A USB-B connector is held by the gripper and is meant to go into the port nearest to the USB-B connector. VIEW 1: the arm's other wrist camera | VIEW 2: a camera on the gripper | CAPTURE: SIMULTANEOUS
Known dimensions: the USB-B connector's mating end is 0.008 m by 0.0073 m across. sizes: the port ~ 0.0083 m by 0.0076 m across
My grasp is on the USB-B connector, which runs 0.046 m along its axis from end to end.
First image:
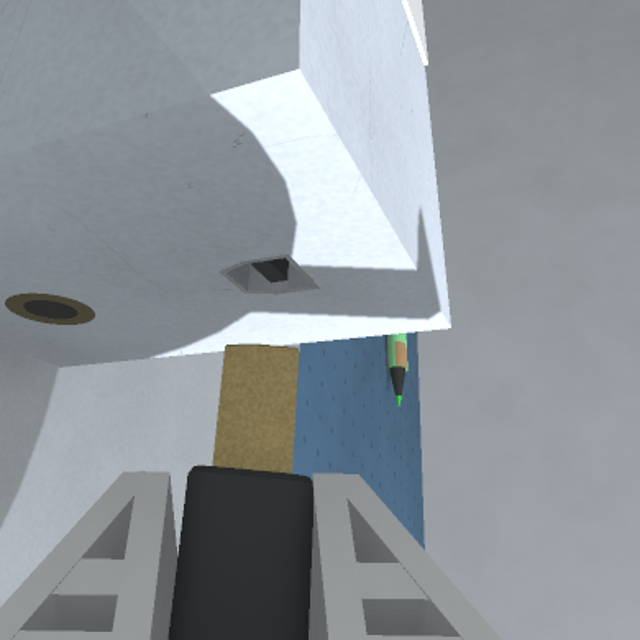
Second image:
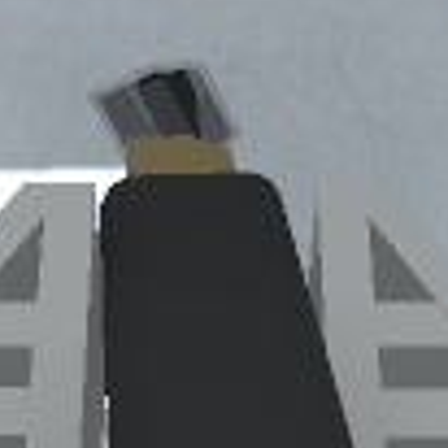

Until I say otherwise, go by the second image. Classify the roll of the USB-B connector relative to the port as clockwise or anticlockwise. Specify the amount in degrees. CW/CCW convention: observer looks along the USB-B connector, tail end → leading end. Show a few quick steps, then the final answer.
Across its leading end, its midline runs from (126, 189) to (230, 185)
Matched to the port, that would run from (132, 210) to (225, 164)
So it's rolled about 26° clockwise
=> Clockwise, 26°
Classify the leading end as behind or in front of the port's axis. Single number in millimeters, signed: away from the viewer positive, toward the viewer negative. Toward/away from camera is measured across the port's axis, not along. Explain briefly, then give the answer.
The second image: leading end at (178, 187), port at (169, 122)
The first image: leading end at (260, 354), port at (267, 277)
Let g be the gap along the axis, d the offset away from the second image's camera, and s the offset to the right in the second image
s ≈ 0.5 mm
In the second image it looks 4.5 mm out along the axis: 0.39 g + 0.92 d = 4.5
In the first image it looks 8.0 mm out along the axis: 0.92 g - 0.4 d + 0.01 s = 8.0
Solving: g = 9.1 mm, d = 1.0 mm
=> 1.0
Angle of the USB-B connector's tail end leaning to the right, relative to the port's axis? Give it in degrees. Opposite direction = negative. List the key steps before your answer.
Leading end at (178, 187)
30 mm back along its center line: (214, 415)
If it were straight, that would be at (191, 425)
The difference has a component of 24.1 px to the right
At about 18.69 px/mm, that's 24.1 / 18.69 = 1.3 mm
Its tail end leans asin(1.3 / 30) = 2° that way, so its leading end points to the left
=> 2
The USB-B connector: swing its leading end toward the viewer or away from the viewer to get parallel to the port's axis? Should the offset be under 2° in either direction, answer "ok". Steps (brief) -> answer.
Leading end at (178, 187)
30 mm back along its center line: (214, 415)
If it were straight, that would be at (191, 425)
The difference has a component of 8.6 px toward the viewer
At about 15.97 px/mm, that's 8.6 / 15.97 = 0.5 mm
Its tail end leans asin(0.5 / 30) = 1° that way, so its leading end points away from the viewer
=> ok
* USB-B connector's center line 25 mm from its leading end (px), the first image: (238, 634)
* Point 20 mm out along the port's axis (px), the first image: (261, 465)
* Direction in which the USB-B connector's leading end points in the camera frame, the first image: [0.09, -0.90, 0.43]
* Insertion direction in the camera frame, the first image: [0.05, -0.89, 0.45]
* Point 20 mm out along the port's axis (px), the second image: (174, 245)
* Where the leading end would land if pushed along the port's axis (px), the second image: (176, 135)
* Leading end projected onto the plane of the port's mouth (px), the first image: (263, 273)
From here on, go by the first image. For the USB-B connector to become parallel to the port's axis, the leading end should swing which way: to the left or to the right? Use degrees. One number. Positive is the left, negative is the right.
2
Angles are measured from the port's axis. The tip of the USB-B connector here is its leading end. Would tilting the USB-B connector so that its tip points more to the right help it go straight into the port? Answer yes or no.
no
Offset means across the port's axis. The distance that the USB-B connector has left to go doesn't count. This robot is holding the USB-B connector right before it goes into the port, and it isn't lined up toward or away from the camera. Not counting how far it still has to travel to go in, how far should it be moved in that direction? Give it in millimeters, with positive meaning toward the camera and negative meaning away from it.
-1.0 mm
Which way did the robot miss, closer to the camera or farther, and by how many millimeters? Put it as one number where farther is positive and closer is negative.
-1.0 mm
